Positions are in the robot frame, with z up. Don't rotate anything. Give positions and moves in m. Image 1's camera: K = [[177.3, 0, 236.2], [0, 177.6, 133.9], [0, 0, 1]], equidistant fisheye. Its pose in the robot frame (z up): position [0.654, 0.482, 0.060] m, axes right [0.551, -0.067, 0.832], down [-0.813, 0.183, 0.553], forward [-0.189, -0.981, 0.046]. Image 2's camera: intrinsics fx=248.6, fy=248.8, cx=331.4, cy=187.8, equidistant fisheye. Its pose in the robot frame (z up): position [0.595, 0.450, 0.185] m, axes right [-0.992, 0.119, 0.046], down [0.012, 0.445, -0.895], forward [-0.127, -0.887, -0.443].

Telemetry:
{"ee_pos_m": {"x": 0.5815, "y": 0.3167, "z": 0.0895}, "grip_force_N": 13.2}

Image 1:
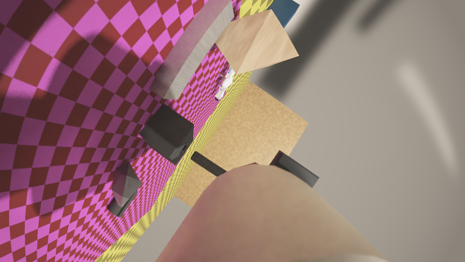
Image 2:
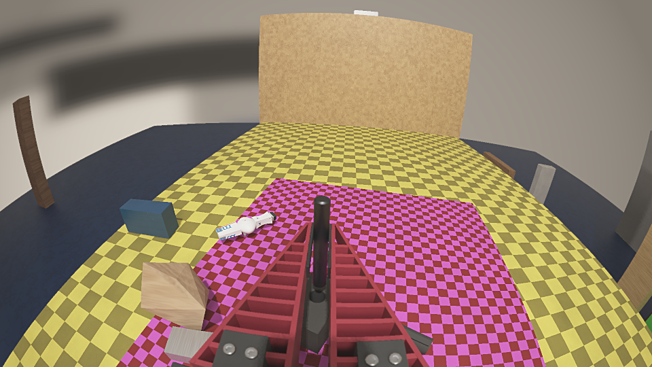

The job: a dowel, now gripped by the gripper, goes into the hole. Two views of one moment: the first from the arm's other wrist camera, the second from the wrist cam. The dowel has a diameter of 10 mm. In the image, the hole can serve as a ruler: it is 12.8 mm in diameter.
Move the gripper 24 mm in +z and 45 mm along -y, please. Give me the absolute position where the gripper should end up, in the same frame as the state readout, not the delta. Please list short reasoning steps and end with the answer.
Now at {"x": 0.5815, "y": 0.3167, "z": 0.0895}
Move by {"x": 0.0000, "y": -0.0450, "z": 0.0240}
x: 0.5815 + 0.0000 = 0.5815
y: 0.3167 - 0.0450 = 0.2717
z: 0.0895 + 0.0240 = 0.1135
Answer: {"x": 0.5815, "y": 0.2717, "z": 0.1135}
